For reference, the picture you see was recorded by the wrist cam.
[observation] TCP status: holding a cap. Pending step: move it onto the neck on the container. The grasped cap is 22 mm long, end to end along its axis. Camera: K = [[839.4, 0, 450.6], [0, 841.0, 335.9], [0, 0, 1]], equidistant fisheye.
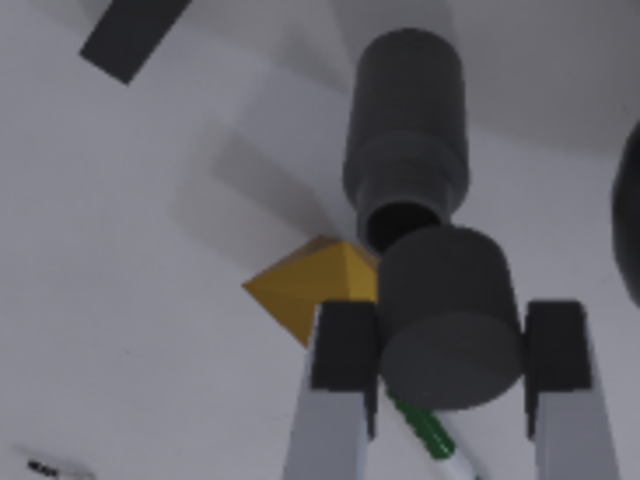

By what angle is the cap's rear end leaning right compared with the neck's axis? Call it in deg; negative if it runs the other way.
4
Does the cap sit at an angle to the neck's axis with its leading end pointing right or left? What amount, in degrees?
left, 4 degrees
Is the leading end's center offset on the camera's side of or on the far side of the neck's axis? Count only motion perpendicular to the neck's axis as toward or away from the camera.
camera's side
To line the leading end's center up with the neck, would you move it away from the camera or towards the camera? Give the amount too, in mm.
away, 6.6 mm
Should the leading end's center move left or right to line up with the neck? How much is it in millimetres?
left, 7.7 mm
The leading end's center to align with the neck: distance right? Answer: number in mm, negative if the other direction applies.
-7.7
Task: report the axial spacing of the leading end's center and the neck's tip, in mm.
20.2 mm
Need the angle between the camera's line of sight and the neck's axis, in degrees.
41 degrees
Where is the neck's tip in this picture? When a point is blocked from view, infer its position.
(404, 232)
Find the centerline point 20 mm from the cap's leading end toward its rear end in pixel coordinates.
(452, 355)
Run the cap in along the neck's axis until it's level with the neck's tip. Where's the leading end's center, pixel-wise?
(441, 207)
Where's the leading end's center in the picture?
(442, 276)
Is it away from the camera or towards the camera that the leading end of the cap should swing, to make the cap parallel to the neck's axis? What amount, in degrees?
towards, 1 degree
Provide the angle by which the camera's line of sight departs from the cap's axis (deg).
43 degrees
